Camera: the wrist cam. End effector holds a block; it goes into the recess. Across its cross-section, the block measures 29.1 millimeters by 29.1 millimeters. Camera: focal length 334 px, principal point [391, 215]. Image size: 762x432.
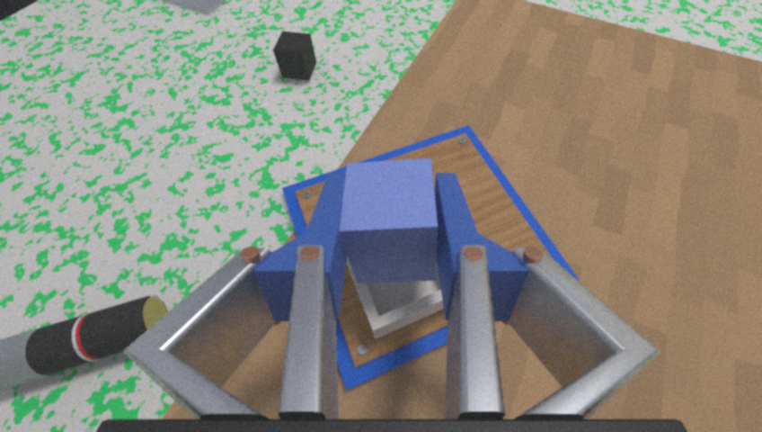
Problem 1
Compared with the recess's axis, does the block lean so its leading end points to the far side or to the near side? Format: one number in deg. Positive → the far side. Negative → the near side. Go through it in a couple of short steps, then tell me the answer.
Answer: If it were straight, the block would be seen about 23° from end-on
It's seen about 33° from end-on
Its upper end leans 33 - 23 = 10° to the far side, so its leading end points to the near side
Answer: -10
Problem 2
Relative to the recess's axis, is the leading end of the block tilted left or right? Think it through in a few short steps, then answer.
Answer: Leading end at [396, 248]
30 mm back along its center line: [389, 199]
If it were straight, that would be at [397, 212]
The difference has a component of 8.9 px left
At about 3.09 px/mm, that's 8.9 / 3.09 = 2.9 mm
Its upper end leans asin(2.9 / 30) = 6° that way, so its leading end points right
Answer: right
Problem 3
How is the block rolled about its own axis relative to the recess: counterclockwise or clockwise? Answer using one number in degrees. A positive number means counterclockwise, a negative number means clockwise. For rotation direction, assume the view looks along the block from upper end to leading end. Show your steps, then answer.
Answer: Across its leading end, its midline runs from [360, 250] to [433, 247]
Matched to the recess, that would run from [362, 262] to [429, 235]
So it's rolled about 23° clockwise
Answer: -23
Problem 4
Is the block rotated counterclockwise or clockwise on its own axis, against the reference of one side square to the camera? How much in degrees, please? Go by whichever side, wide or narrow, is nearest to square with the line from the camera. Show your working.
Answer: Across its leading end, its midline runs from [360, 250] to [433, 247]
Square to the camera, that would run from [360, 254] to [432, 243]
So it's rolled about 7° clockwise
Answer: 7° clockwise
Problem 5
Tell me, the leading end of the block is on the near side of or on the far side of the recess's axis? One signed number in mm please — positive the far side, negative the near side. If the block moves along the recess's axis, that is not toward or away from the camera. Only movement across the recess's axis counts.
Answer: 0.1
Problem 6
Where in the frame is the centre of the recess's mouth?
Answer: [400, 262]
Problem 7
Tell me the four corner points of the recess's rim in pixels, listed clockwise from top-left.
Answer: [349, 243], [419, 216], [455, 283], [378, 316]
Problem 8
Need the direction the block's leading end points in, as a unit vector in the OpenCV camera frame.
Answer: [0.09, 0.62, 0.78]
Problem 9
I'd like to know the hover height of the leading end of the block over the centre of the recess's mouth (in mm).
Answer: 15.0
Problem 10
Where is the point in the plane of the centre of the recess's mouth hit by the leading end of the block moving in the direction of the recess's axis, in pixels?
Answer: [396, 262]
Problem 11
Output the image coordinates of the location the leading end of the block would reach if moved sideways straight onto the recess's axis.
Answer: [401, 249]
